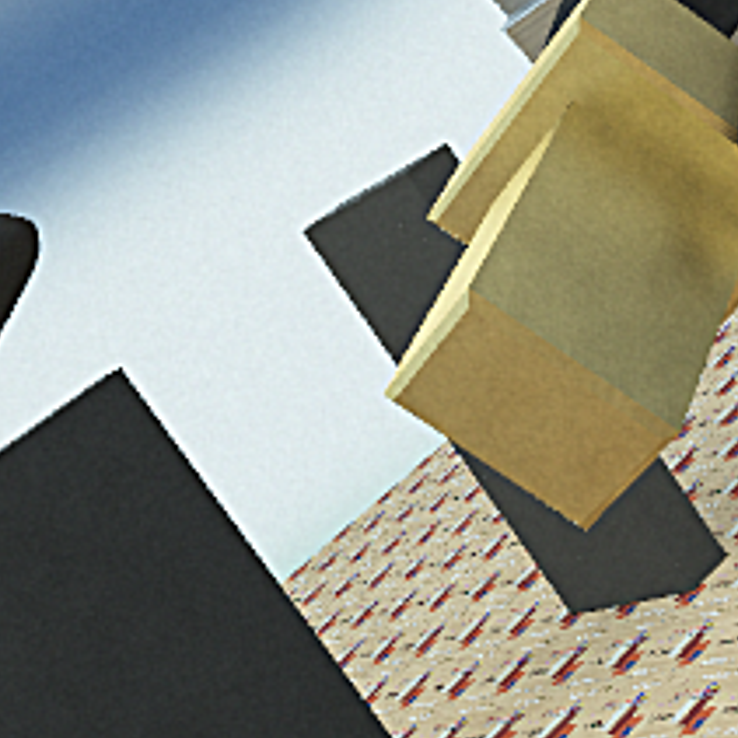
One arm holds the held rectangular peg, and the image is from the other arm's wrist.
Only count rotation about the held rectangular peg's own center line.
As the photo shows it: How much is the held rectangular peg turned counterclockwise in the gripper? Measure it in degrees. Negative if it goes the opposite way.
15

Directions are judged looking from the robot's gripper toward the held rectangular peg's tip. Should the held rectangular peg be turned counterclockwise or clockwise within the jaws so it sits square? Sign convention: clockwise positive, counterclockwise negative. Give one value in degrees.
-15

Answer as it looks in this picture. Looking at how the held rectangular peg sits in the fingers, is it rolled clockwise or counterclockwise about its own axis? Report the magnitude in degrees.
counterclockwise, 15 degrees

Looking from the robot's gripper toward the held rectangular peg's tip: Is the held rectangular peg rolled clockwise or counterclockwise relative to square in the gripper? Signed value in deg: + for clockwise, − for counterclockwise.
15
